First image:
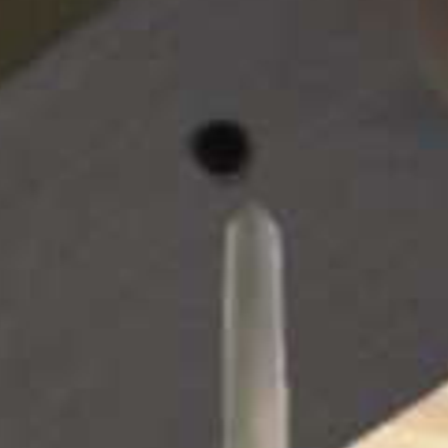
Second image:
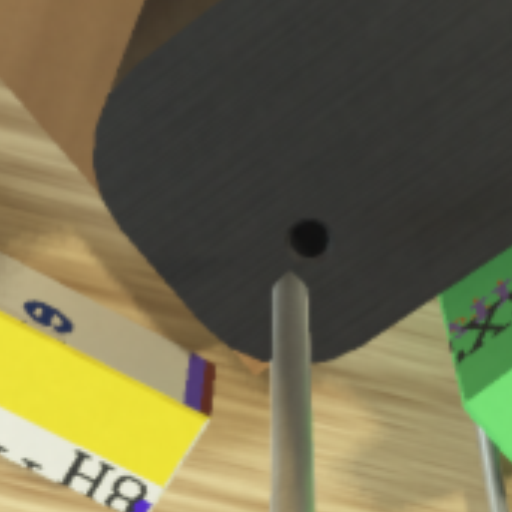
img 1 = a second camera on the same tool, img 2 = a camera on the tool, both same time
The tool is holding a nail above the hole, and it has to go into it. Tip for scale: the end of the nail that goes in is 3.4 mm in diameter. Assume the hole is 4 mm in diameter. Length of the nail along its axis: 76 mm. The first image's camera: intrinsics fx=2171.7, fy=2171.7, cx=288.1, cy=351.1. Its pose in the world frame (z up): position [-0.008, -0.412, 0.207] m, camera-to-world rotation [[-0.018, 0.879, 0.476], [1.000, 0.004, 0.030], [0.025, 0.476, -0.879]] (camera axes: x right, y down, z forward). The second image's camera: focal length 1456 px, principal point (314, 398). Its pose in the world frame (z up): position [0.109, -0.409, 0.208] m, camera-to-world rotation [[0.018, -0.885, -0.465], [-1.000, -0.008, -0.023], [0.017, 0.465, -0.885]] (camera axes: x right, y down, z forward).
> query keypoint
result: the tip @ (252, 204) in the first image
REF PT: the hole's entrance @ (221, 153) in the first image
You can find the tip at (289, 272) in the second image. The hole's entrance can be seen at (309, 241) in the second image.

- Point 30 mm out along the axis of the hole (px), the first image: (219, 357)
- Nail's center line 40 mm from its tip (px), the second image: (292, 484)
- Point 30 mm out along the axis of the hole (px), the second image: (314, 371)
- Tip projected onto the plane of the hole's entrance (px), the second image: (289, 241)
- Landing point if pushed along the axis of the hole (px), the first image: (251, 154)
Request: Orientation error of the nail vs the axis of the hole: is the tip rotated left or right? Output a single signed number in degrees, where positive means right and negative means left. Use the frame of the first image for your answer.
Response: 0.2
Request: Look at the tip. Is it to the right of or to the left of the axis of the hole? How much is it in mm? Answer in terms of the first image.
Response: Right, 2.1 mm
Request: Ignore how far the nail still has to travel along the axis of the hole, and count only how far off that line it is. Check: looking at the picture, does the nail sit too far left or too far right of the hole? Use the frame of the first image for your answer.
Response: Too far right
